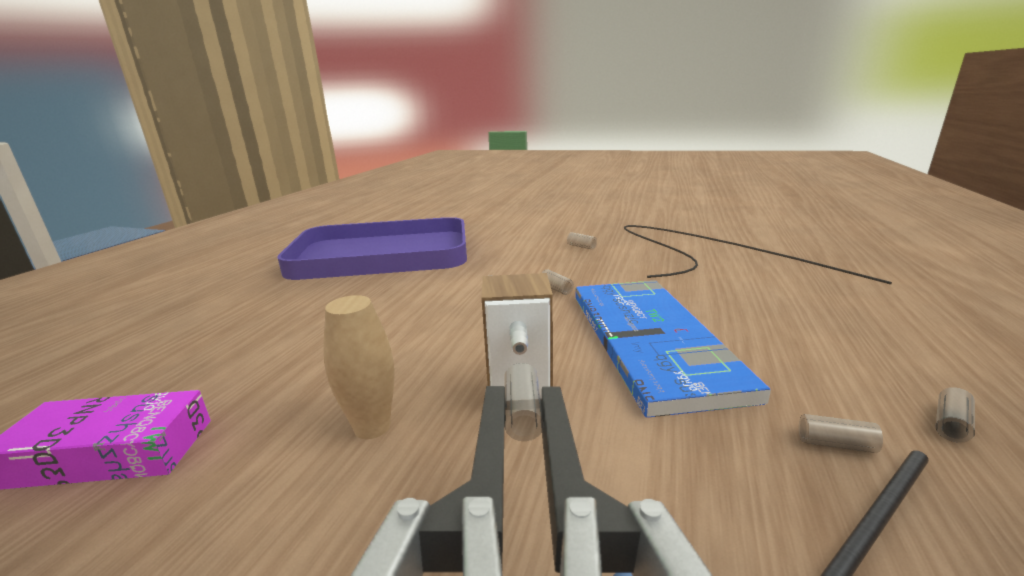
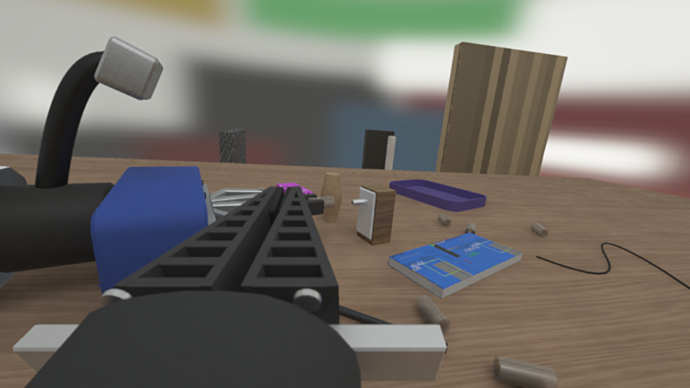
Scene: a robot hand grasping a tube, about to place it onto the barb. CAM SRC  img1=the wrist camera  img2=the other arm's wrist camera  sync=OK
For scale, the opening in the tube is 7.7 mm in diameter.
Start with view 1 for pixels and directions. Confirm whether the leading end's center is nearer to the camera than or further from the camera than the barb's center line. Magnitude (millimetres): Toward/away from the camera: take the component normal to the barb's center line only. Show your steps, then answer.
View 1: leading end at [521, 376], barb at [519, 348]
View 2: leading end at [332, 202], barb at [352, 202]
Let g be the gap along the axis, d the offset away from view 1's camera, and s the offset to the right in view 1
s ≈ -0.5 mm
In view 1 it looks 9.6 mm out along the axis: 0.51 g + 0.86 d = 9.6
In view 2 it looks 19.4 mm out along the axis: 0.85 g + 0.15 d - 0.5 s = 19.4
Solving: g = 23.0 mm, d = -2.5 mm
Final answer: 2.5 mm nearer
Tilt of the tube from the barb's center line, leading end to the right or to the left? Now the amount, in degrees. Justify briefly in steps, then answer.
Leading end at [521, 376]
20 mm back along its center line: [523, 414]
If it were straight, that would be at [524, 414]
The difference has a component of 0.9 px to the left
At about 3.3 px/mm, that's 0.9 / 3.3 = 0.3 mm
Its back end leans asin(0.3 / 20) = 1° that way, so its leading end points to the right
Final answer: 1° right
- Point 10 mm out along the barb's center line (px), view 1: [521, 362]
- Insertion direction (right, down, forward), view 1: [-0.03, -0.40, 0.92]
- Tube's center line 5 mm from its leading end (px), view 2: [327, 202]
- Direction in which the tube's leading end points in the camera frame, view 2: [0.87, -0.06, 0.49]
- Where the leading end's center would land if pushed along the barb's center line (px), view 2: [352, 200]
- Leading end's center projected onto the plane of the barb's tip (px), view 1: [518, 342]
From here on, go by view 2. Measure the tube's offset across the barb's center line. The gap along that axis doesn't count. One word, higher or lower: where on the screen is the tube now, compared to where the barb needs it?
higher
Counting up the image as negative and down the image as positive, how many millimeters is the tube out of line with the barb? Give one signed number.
-2.6 mm
